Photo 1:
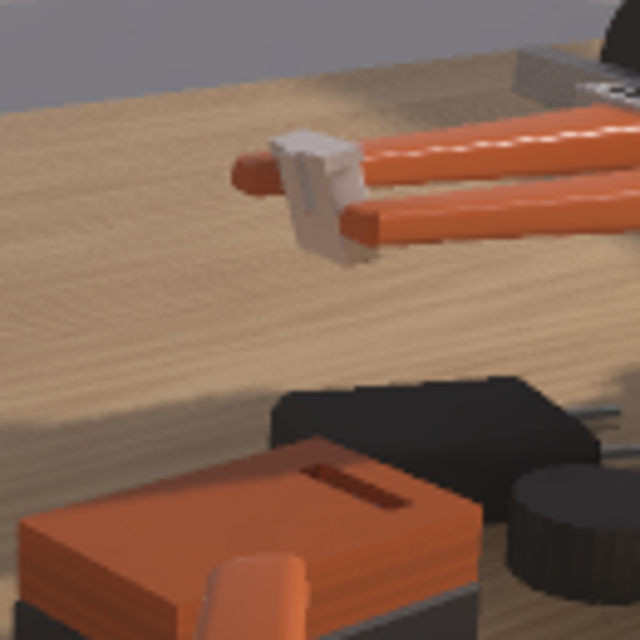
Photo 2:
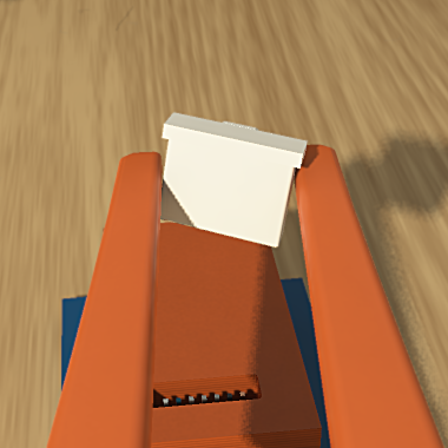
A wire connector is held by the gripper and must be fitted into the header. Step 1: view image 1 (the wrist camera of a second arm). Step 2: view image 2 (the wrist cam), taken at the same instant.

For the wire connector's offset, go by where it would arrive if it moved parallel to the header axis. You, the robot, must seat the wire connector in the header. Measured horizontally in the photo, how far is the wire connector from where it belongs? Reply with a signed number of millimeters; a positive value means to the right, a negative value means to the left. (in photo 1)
-4 mm
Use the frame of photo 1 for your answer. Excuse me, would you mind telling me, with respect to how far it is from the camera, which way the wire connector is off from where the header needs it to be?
Too far from the camera
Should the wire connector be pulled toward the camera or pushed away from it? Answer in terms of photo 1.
pulled
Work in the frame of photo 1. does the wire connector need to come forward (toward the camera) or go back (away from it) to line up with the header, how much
forward, 1 mm
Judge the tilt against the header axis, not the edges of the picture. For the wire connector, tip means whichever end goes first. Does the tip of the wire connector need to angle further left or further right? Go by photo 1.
Further left
